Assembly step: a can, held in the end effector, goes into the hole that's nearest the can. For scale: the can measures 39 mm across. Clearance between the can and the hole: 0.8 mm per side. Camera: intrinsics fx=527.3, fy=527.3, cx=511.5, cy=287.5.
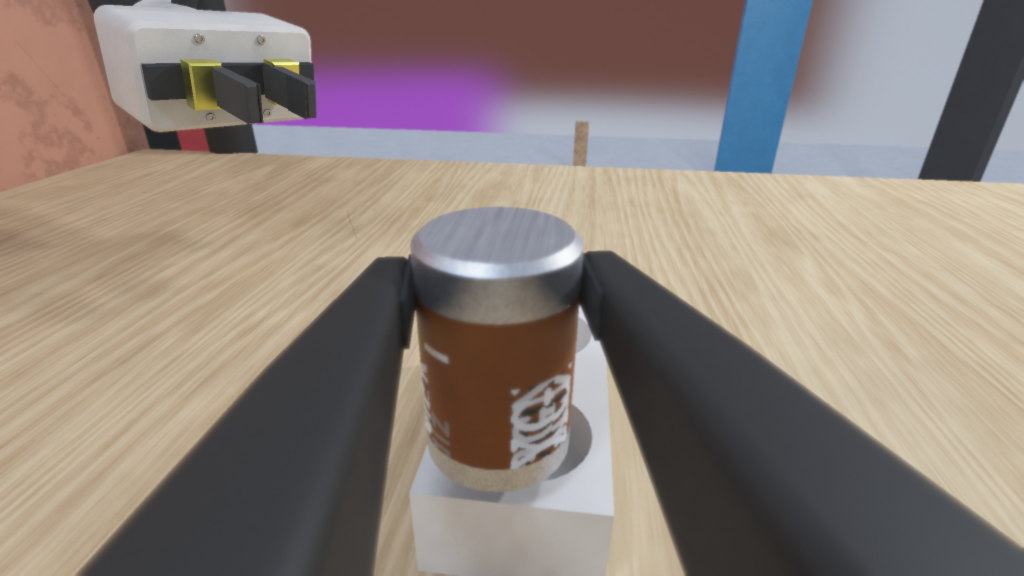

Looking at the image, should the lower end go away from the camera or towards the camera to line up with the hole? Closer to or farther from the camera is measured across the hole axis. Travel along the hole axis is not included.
away
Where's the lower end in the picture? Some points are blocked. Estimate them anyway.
[498, 441]
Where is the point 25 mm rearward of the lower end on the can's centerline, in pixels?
[498, 368]
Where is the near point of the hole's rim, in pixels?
[527, 482]
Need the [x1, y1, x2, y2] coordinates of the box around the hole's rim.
[460, 389, 591, 482]
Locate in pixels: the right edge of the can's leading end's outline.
[560, 441]
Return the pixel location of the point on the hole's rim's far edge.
[525, 389]
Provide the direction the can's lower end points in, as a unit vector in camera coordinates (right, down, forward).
[-0.01, 0.89, 0.46]
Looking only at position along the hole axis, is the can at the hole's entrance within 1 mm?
no
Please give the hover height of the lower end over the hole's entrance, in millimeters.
8
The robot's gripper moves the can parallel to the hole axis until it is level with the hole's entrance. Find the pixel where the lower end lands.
[498, 462]
